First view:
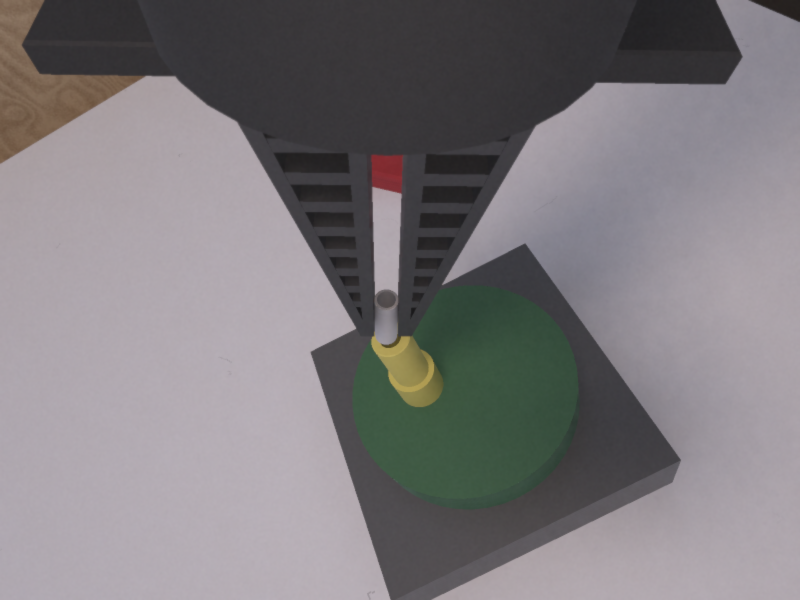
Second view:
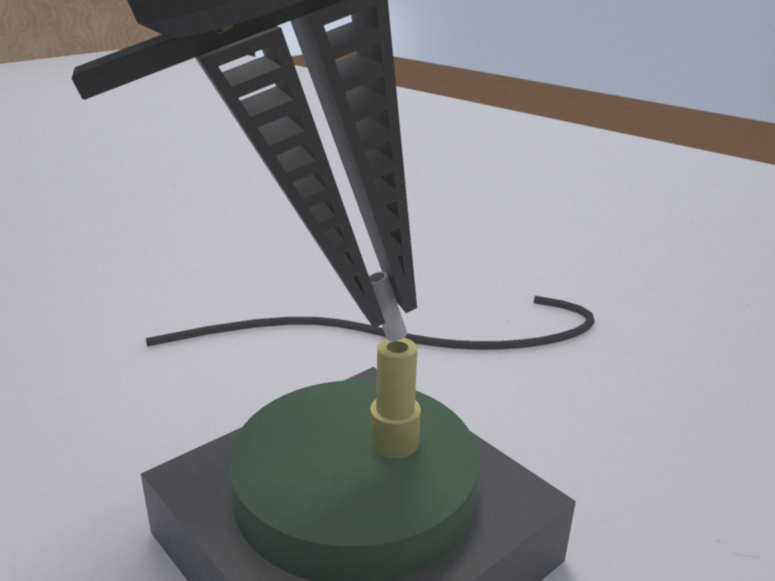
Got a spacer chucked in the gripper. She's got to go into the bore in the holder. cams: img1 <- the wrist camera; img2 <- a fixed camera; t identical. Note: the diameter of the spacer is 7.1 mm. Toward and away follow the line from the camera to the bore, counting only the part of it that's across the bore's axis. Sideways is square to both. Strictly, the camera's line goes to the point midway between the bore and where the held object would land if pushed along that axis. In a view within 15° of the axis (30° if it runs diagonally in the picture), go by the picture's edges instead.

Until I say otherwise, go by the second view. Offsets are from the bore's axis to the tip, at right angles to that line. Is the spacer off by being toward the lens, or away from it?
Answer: Away from the lens, 0.9 mm.
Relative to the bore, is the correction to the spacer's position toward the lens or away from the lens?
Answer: Toward the lens
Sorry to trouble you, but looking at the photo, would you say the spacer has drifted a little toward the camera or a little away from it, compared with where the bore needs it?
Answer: away
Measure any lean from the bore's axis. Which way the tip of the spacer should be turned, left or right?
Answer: It should be turned to the left.
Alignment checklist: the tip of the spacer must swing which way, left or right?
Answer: left
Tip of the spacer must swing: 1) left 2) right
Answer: 1
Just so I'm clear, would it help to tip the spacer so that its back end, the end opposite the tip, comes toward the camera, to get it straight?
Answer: No
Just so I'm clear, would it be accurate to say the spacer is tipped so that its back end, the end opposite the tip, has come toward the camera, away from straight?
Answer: Yes
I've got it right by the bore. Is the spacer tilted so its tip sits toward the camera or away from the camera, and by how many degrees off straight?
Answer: Tip away from the camera, 4.0°
